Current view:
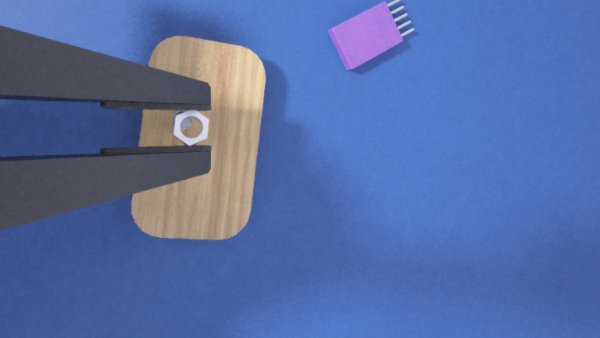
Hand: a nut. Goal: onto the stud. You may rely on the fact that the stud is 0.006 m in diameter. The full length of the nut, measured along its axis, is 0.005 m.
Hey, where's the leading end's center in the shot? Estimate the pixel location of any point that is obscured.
(190, 129)

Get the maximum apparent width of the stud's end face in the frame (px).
19 px

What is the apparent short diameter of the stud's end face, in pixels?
18 px

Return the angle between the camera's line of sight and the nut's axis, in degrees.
10°

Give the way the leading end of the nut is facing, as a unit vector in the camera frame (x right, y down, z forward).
[-0.26, 0.16, 0.95]

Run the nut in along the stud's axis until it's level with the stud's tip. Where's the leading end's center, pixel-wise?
(190, 129)

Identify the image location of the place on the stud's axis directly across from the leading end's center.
(182, 119)

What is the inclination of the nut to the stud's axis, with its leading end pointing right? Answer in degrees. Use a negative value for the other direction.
-1

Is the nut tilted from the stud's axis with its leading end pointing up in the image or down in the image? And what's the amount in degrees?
Down, 9°

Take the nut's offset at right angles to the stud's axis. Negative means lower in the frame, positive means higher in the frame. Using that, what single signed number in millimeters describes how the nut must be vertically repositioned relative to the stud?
+3.0 mm
